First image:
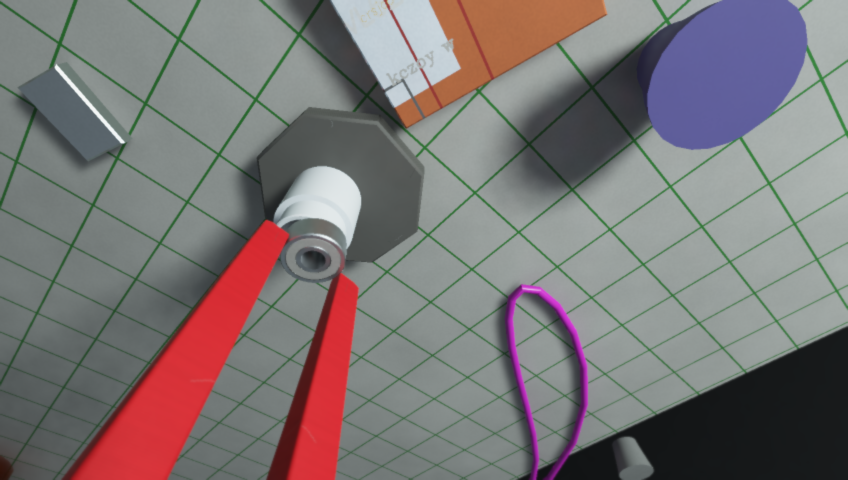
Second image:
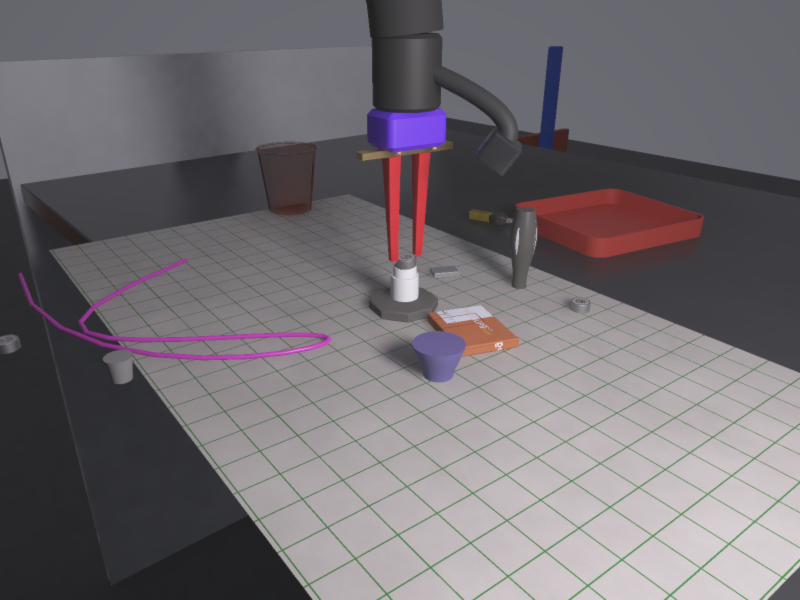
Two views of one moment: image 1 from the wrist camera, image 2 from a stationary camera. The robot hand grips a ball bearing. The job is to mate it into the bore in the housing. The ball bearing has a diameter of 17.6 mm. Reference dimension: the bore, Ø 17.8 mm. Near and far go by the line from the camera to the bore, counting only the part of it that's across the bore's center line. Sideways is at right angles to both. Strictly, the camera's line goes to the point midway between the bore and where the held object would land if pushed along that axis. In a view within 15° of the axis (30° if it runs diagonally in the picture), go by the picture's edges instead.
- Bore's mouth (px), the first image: [306, 245]
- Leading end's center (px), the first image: [315, 243]
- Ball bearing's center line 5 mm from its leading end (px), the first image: [314, 253]
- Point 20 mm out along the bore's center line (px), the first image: [287, 288]
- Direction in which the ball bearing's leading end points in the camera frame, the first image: [-0.12, -0.62, 0.78]
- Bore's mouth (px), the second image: [404, 265]
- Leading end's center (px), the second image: [406, 264]
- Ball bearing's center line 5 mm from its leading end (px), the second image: [406, 259]
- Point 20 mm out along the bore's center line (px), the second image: [405, 243]
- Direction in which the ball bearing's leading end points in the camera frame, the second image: [0.07, 0.86, 0.51]
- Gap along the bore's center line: 2.3 mm
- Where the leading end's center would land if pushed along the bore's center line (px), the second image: [406, 267]
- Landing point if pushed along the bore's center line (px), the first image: [317, 238]
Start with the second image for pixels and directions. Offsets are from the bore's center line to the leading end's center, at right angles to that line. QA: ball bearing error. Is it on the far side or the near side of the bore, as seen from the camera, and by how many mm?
Near side, 3.9 mm
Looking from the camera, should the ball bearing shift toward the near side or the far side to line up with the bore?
Far side
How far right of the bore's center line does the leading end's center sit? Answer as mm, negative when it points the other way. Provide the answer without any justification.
1.6
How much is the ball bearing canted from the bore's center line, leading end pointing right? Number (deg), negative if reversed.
4
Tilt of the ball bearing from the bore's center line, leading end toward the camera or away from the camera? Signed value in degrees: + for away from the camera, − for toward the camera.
6
